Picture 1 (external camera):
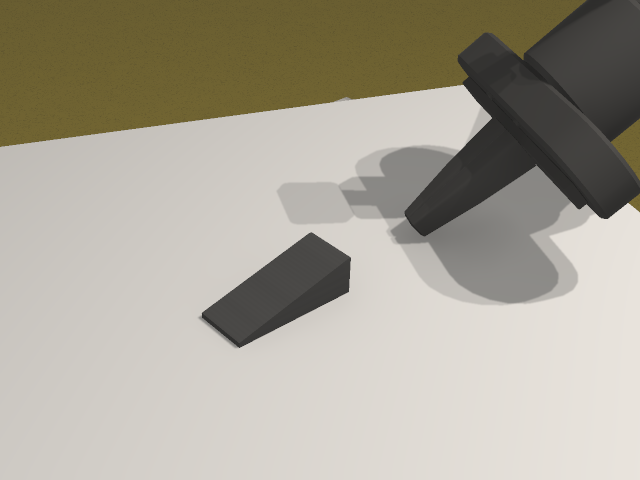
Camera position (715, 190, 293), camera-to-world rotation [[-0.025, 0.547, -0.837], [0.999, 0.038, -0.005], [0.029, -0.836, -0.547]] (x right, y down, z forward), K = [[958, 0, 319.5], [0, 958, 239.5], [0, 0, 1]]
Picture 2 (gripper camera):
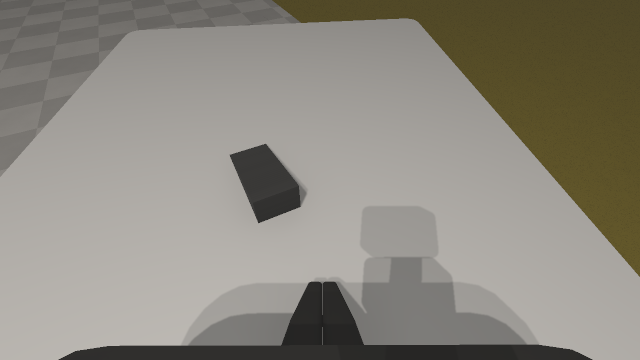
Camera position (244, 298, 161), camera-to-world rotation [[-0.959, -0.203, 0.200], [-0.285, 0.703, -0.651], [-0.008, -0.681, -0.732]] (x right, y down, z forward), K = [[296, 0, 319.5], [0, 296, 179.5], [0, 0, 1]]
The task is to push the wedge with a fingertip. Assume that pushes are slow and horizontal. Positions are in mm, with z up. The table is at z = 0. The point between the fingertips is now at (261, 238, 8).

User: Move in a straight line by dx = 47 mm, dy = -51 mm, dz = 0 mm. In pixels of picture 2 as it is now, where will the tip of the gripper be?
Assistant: (275, 200)

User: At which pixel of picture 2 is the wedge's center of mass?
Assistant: (265, 181)

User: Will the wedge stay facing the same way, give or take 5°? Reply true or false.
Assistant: true

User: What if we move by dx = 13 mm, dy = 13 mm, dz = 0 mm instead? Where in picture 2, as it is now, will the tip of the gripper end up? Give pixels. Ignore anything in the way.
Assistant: (290, 309)

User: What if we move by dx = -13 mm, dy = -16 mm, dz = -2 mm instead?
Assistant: (353, 273)

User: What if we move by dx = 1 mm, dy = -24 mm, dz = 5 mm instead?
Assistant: (332, 247)
